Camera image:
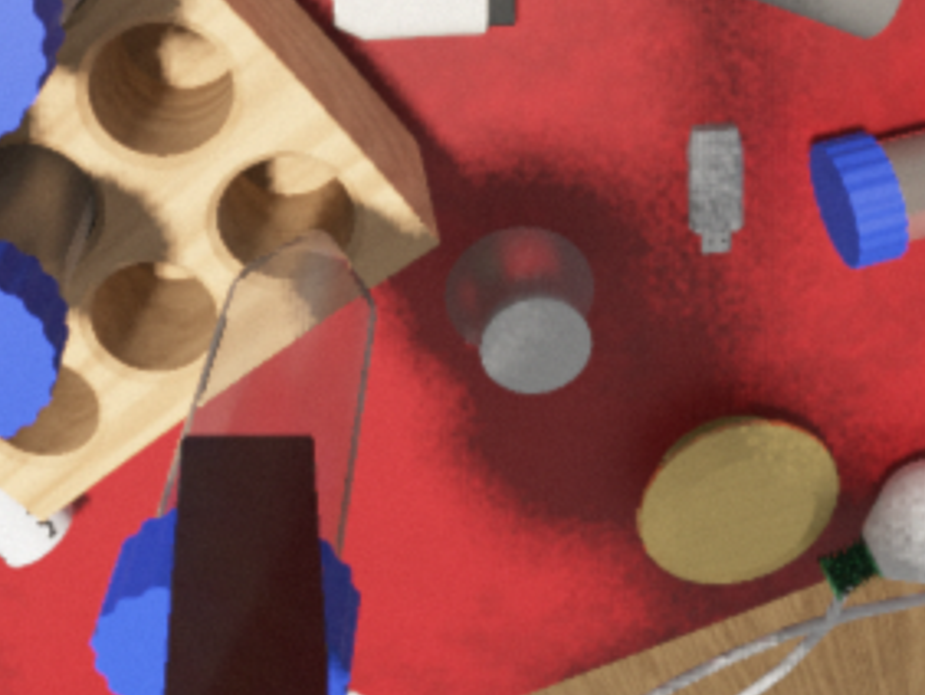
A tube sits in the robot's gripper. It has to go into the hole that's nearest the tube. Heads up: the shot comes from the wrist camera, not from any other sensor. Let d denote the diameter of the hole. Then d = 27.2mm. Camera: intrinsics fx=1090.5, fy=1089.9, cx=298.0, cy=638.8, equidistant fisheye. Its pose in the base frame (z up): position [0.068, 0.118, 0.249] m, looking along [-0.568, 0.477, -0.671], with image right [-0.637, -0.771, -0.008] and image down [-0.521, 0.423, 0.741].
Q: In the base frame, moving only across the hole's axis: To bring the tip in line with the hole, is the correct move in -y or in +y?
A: +y
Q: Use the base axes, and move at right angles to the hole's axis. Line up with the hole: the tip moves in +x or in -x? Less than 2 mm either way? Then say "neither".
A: +x
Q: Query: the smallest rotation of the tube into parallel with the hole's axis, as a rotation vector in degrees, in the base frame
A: [8, -1, 0]
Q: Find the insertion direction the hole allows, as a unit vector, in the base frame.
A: [0.00, 0.00, -1.00]
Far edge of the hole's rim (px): (285, 283)
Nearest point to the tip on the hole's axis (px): (284, 245)
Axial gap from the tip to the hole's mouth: 9.6 mm
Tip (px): (317, 244)
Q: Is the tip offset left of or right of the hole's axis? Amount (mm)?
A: Right, 6.0 mm
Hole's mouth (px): (285, 223)
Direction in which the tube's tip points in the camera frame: [0.13, -0.78, 0.61]
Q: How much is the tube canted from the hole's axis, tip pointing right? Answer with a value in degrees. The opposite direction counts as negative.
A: 7.1
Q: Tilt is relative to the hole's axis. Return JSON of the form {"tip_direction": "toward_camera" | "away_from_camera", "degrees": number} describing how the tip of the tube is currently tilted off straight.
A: {"tip_direction": "toward_camera", "degrees": 4.3}
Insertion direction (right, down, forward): [0.01, -0.74, 0.67]
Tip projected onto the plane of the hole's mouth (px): (316, 222)
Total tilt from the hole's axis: 8.3 degrees
